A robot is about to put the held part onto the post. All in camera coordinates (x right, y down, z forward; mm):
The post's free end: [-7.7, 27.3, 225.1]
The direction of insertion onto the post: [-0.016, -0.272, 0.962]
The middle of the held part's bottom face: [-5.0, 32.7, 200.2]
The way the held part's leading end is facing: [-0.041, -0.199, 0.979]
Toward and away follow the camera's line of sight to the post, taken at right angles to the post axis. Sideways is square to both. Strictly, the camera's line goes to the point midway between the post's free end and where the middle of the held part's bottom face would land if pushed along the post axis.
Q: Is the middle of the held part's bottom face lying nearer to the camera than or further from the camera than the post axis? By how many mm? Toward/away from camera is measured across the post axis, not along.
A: nearer, 2 mm
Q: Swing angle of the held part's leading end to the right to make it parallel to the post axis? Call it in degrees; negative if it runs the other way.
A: +1
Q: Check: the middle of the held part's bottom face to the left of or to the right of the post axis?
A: right
